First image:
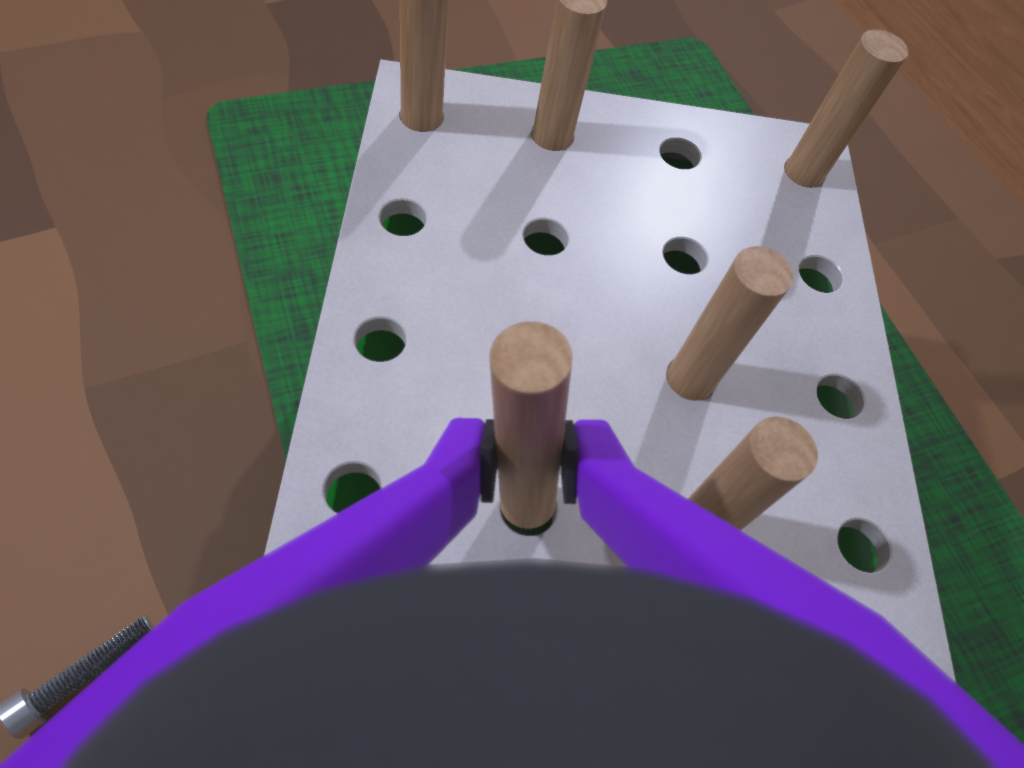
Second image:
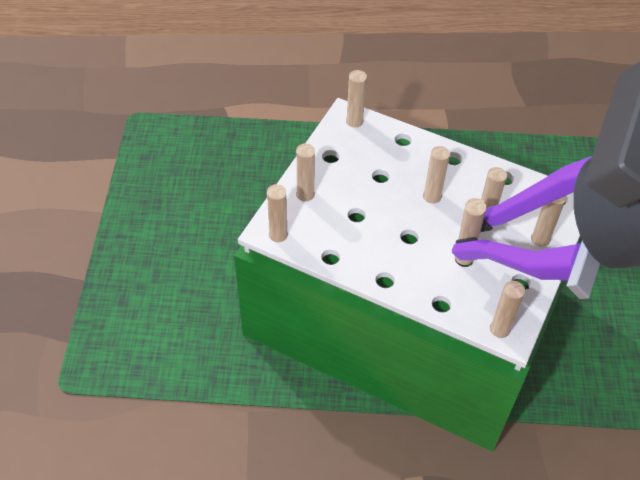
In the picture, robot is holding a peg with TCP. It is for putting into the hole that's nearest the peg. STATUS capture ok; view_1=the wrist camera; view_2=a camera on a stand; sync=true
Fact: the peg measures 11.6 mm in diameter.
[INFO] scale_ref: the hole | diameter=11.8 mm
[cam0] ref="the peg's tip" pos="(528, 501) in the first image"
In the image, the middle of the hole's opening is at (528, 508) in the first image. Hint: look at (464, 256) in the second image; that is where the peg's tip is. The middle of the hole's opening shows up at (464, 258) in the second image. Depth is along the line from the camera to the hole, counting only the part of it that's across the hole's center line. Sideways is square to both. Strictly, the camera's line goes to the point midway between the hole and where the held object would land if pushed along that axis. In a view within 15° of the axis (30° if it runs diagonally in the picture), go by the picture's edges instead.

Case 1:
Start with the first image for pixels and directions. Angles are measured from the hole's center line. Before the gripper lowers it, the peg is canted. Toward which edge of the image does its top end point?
Left
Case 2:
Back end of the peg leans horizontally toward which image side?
Left
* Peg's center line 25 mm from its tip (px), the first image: (529, 452)
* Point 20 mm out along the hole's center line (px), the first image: (543, 472)
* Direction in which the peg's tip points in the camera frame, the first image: [0.01, 0.48, 0.88]
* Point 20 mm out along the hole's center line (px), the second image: (469, 239)
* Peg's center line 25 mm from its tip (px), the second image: (468, 236)
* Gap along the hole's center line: 3 mm
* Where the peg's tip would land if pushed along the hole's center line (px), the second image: (463, 259)
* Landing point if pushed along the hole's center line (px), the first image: (526, 506)
